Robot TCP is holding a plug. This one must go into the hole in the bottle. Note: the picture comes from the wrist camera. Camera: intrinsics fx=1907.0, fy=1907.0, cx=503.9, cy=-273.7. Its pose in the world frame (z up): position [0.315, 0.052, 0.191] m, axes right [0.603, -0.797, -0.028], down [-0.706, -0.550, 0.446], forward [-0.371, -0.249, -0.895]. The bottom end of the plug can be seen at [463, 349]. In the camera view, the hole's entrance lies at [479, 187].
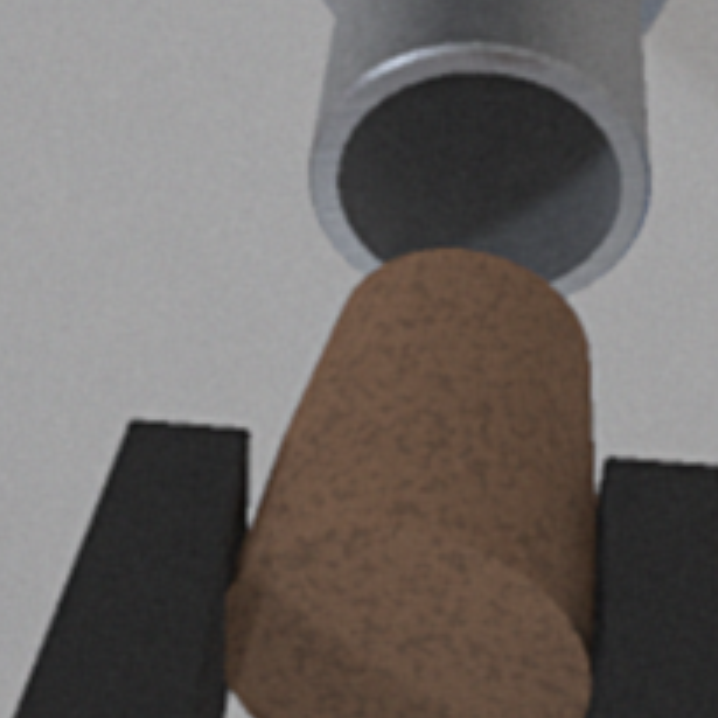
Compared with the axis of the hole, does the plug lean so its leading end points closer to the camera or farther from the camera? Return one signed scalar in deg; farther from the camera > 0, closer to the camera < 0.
0
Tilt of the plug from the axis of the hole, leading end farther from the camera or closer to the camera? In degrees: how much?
0°
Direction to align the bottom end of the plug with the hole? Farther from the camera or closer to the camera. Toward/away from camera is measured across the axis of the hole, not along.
Closer
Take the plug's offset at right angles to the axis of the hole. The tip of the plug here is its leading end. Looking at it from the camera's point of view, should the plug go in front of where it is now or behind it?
front
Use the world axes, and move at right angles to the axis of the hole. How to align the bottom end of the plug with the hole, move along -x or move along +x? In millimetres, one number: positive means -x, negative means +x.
-4.1
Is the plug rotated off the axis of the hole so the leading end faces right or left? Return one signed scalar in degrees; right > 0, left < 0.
5
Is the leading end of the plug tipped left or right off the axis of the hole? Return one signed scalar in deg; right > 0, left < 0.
5
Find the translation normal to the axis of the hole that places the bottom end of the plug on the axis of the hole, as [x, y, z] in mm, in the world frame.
[4.1, 2.3, 0.0]
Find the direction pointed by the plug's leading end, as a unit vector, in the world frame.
[0.05, -0.08, -1.00]
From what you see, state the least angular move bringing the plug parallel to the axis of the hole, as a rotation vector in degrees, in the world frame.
[5, 3, 0]
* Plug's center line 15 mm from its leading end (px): [429, 522]
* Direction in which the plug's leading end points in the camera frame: [0.12, -0.43, 0.89]
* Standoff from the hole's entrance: 11.6 mm
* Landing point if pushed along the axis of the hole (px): [470, 236]
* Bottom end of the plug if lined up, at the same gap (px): [472, 299]
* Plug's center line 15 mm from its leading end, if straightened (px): [451, 525]
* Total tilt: 6°
